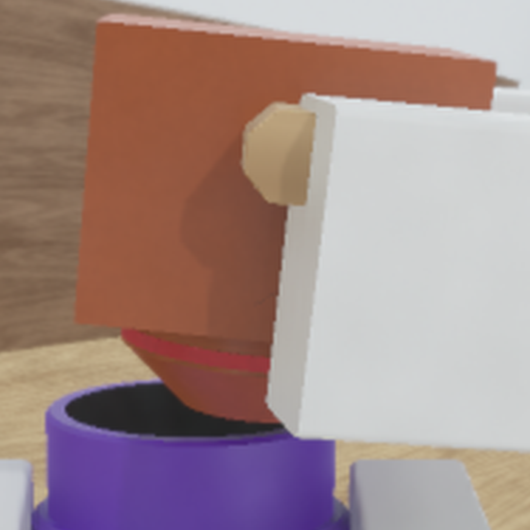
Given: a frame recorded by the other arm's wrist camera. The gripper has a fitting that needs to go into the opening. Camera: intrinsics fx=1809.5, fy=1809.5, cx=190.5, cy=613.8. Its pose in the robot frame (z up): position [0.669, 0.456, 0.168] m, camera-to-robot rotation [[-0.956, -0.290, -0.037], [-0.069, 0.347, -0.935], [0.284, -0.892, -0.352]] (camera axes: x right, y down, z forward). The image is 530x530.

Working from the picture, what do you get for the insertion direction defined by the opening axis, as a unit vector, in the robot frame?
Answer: [-0.29, 0.02, -0.96]
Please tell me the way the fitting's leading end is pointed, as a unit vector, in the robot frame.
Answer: [-0.19, 0.02, -0.98]
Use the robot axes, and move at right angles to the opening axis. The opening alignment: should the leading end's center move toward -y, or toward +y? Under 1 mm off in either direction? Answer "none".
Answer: -y
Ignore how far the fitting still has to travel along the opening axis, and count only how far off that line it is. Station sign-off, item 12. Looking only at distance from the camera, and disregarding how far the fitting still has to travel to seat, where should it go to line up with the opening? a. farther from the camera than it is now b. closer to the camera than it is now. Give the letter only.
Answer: a
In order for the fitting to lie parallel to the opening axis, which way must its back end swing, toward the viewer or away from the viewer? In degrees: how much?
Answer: 0°
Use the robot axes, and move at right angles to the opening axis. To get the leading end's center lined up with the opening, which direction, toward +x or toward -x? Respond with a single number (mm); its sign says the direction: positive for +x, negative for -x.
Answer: 4.8
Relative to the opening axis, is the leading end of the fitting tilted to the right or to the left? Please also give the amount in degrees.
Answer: Left, 6°
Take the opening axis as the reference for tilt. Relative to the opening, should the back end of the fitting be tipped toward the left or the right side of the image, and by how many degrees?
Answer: Toward the left side, 6 degrees
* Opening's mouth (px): (191, 407)
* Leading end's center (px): (247, 406)
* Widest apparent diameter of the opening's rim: 253 px
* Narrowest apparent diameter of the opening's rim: 56 px
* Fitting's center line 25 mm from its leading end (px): (283, 83)
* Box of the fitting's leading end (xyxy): [183, 390, 312, 422]
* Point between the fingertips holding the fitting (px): (243, 224)
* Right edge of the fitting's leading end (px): (312, 412)
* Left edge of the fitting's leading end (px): (183, 399)
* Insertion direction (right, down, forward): [0.00, 0.94, 0.33]
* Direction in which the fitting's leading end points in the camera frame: [-0.10, 0.94, 0.33]
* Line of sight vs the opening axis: 77°
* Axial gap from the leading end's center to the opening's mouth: 1.9 mm
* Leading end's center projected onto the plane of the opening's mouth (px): (247, 428)
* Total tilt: 6°
